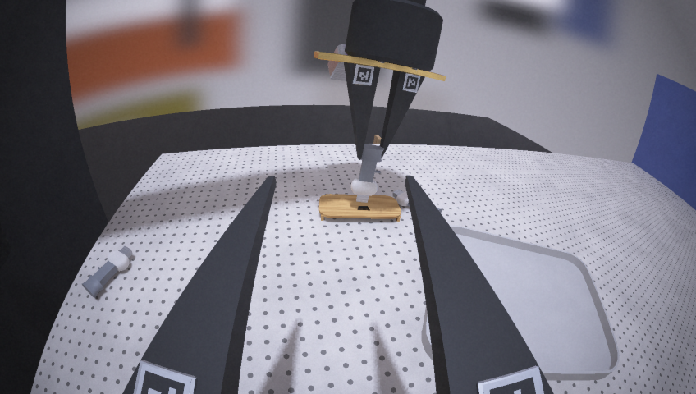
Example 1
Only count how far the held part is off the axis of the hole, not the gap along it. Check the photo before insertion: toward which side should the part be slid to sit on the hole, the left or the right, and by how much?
The right, 3 mm
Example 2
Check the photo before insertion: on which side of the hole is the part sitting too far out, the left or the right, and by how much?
The left, 3 mm
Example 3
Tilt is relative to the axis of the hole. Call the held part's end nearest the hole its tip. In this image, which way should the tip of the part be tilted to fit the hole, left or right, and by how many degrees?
Right, 4.0 degrees
